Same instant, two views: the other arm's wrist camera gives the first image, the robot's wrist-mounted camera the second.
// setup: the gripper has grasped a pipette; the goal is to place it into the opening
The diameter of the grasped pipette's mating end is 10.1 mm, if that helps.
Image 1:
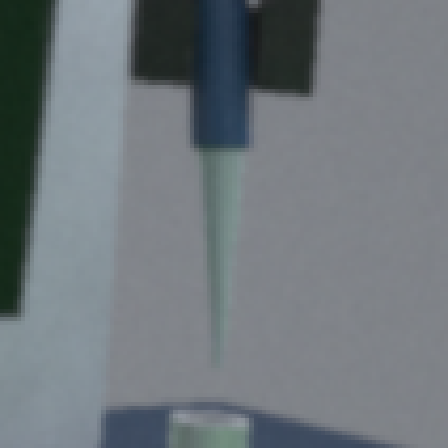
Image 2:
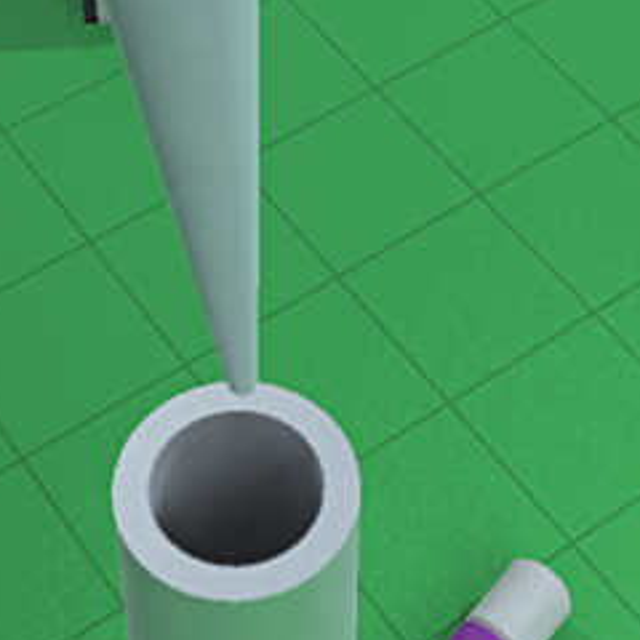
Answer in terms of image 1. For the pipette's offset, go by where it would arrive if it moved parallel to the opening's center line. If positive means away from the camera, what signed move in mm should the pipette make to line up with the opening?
-0.7 mm

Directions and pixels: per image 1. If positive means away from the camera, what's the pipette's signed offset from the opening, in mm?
+0.7 mm

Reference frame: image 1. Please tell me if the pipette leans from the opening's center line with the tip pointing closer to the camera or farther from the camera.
Farther

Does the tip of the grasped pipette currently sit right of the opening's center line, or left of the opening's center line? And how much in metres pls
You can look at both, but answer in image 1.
Right, 0.0006 m

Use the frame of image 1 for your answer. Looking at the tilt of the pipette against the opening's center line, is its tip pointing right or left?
Right

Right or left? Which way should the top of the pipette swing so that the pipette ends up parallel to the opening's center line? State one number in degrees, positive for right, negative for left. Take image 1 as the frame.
+3
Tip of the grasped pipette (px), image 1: [218, 366]
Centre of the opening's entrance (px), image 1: [210, 418]
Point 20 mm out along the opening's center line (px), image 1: [218, 328]
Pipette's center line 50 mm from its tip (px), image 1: [220, 138]
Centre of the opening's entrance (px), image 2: [236, 486]
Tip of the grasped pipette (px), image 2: [242, 383]
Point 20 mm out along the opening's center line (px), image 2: [229, 314]
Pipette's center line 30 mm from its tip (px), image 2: [197, 93]
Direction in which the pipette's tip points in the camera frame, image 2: [0.07, 0.73, 0.68]
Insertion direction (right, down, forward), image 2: [0.00, 0.75, 0.66]
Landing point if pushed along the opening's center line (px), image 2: [246, 478]
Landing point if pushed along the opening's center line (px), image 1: [213, 418]

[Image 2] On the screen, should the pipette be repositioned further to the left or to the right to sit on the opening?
It should be repositioned further to the left.

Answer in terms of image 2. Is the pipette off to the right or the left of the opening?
It's off to the right.
